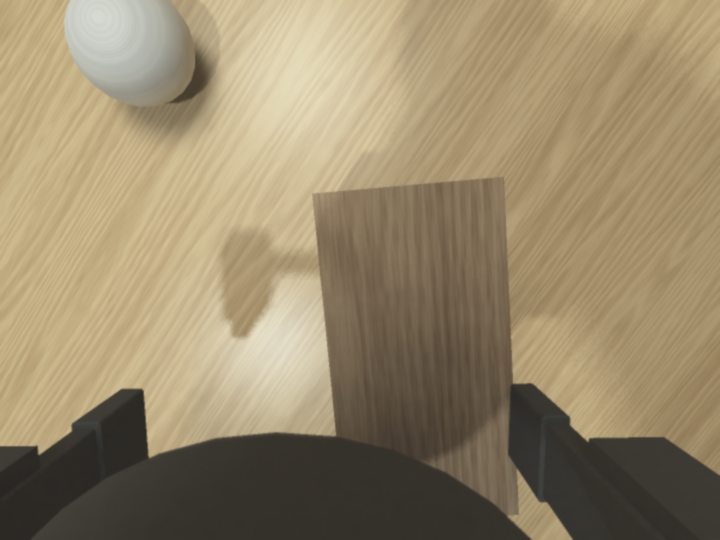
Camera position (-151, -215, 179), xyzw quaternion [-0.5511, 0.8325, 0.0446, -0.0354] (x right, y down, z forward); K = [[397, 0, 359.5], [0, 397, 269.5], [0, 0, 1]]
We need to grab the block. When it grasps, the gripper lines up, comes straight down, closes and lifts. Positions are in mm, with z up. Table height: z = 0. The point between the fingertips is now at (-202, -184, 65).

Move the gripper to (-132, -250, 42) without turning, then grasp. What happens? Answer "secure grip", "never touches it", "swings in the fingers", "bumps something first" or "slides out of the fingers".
never touches it

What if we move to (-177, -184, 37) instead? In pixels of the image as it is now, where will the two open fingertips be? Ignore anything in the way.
(156, 326) and (455, 322)

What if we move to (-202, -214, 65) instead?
(236, 387) and (600, 383)
